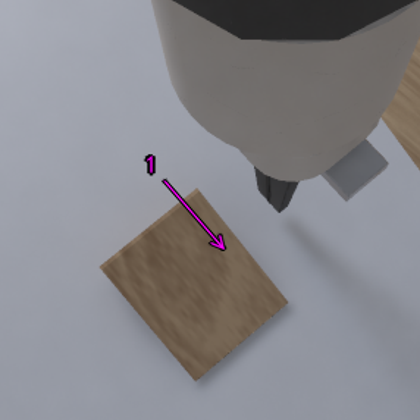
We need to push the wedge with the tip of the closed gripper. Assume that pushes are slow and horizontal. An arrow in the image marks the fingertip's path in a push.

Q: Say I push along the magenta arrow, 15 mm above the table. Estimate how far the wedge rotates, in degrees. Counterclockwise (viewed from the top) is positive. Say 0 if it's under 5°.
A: -38
